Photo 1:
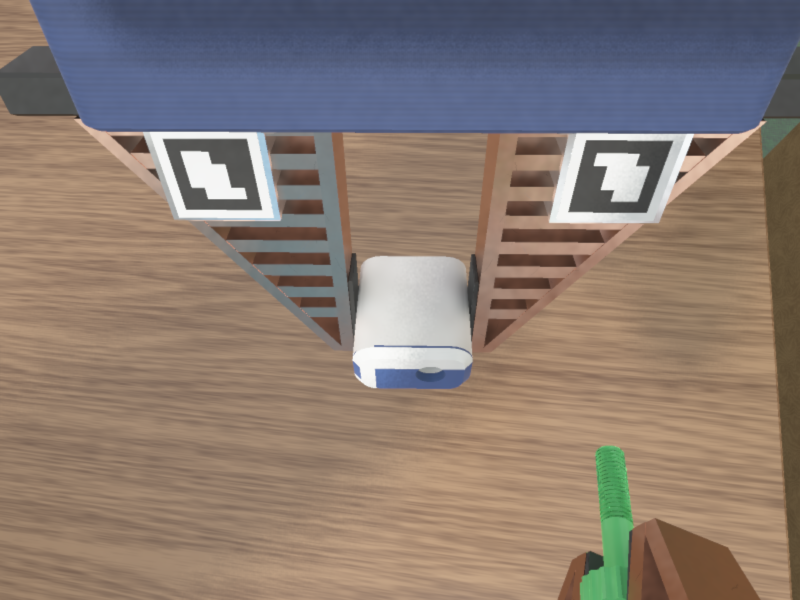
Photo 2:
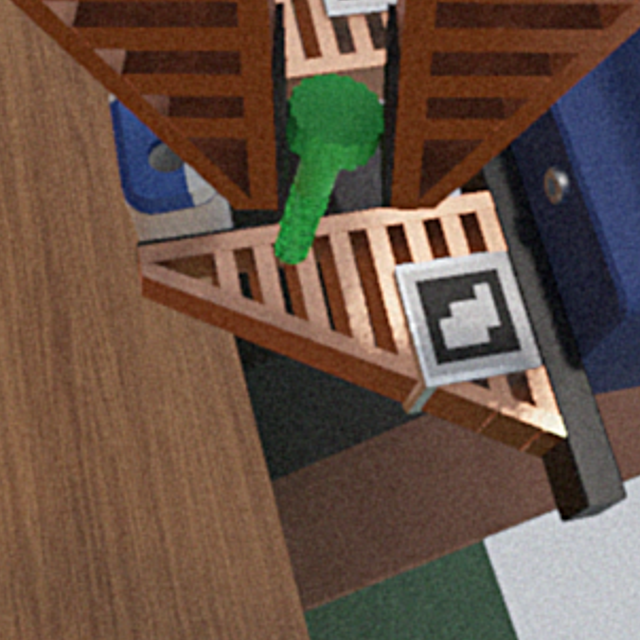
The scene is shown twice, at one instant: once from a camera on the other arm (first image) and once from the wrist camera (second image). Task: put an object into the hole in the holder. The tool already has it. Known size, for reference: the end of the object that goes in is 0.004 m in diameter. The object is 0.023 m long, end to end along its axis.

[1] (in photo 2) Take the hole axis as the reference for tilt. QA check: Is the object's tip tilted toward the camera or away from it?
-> The tip is tilted 12° toward the camera.

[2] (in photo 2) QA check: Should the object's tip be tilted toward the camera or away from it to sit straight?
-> The tip should be tilted 12° away from the camera.

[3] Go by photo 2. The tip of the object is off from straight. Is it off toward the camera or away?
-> toward

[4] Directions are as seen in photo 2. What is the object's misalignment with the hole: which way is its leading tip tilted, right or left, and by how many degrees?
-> Left, 15 degrees

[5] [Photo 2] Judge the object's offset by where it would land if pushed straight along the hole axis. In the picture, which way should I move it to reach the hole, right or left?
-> left

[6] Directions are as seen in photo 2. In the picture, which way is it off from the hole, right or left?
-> right

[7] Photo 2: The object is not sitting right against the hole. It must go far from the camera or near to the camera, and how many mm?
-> Far from the camera, by 24.8 mm.

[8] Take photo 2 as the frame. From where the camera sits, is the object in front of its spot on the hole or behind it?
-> in front
